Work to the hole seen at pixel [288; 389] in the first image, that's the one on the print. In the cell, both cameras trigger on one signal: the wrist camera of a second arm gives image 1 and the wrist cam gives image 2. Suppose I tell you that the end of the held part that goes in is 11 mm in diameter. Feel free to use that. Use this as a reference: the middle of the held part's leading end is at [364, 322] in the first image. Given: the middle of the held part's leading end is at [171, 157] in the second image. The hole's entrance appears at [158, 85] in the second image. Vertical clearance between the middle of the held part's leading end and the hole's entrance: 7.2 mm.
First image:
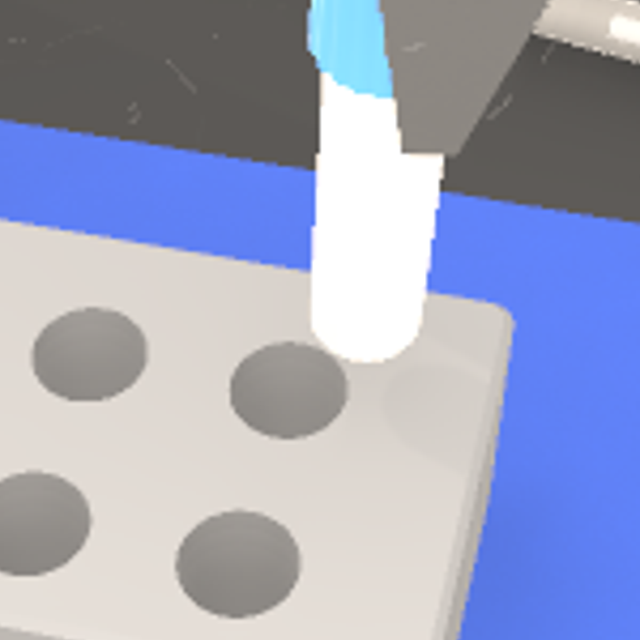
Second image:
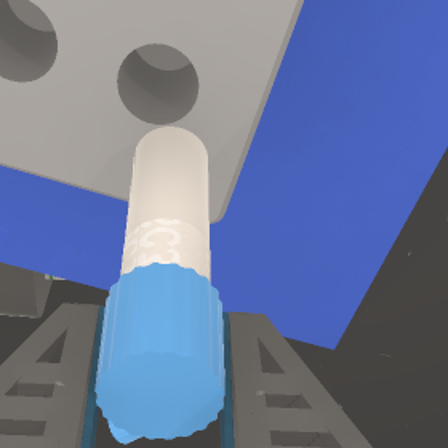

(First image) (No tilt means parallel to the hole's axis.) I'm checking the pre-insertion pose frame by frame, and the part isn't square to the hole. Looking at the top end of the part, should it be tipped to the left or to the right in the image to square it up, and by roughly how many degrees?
To the left, about 3°
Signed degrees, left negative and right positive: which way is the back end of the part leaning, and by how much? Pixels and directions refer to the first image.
+3°
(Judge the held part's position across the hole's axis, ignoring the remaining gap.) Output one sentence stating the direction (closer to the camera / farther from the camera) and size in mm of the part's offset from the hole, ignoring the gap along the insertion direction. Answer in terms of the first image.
The part is 2.7 mm farther from the camera.
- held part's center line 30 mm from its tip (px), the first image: [387, 85]
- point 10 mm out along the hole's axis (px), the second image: [152, 114]
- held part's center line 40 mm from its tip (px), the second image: [162, 340]
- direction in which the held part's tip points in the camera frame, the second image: [-0.01, -0.72, 0.69]
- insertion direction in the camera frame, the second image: [0.02, -0.68, 0.73]
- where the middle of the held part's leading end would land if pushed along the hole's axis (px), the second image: [174, 135]
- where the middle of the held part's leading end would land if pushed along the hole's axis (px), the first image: [363, 367]
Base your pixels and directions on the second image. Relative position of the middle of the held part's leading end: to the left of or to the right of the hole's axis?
right
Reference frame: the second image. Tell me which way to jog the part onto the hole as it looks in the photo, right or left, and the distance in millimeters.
Left, 3.6 millimeters
